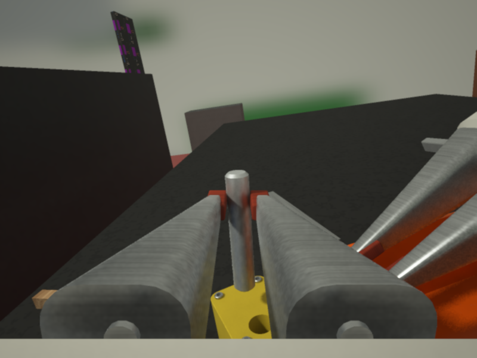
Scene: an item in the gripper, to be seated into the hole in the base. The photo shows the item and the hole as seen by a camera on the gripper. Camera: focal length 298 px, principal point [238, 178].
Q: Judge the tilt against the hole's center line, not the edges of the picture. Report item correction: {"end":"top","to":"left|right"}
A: {"end":"top","to":"left"}
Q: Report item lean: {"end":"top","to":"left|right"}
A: {"end":"top","to":"right"}
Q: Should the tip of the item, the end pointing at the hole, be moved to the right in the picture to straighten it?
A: Yes
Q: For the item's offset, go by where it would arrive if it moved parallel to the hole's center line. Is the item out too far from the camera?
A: Yes
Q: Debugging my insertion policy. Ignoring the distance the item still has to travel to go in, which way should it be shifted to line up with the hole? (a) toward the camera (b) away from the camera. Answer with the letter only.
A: a
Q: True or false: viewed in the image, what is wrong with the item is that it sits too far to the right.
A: False
